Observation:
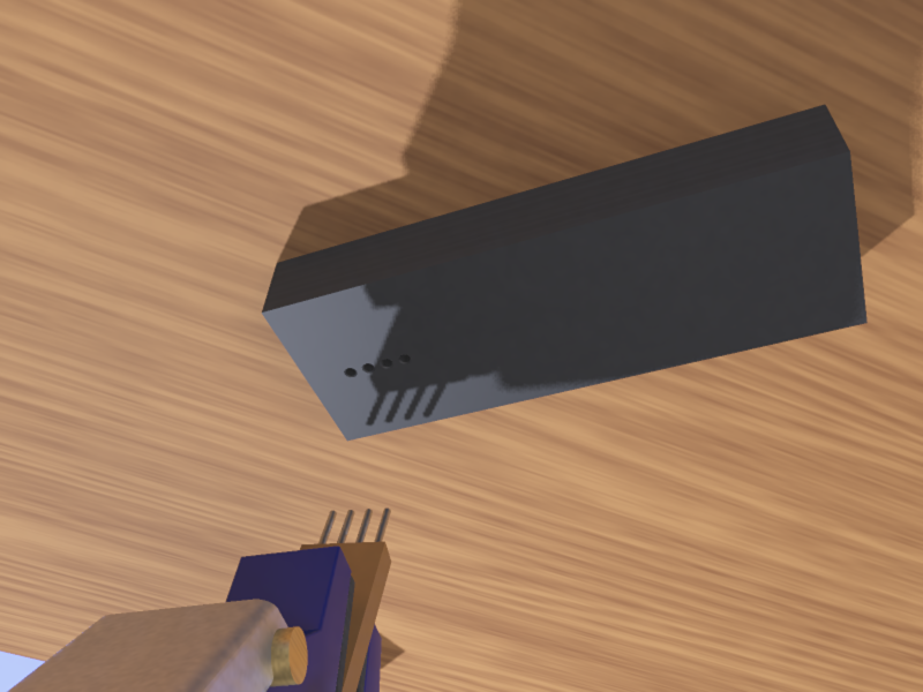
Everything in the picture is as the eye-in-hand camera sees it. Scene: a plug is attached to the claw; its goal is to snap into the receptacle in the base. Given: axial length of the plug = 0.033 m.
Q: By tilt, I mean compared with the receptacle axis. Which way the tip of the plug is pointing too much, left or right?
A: It points too much to the right.

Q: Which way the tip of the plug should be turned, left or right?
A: It should be turned to the left.

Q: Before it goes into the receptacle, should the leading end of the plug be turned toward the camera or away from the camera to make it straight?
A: toward

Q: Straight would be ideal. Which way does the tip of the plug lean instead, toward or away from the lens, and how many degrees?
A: Away from the lens, 9°

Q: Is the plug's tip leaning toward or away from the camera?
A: It's leaning away from the camera.

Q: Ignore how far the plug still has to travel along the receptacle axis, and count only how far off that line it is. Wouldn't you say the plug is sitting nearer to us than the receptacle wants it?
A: No

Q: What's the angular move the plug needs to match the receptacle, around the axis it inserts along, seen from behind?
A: 9 degrees counterclockwise

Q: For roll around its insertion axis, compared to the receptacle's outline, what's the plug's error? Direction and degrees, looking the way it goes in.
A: Clockwise 9°
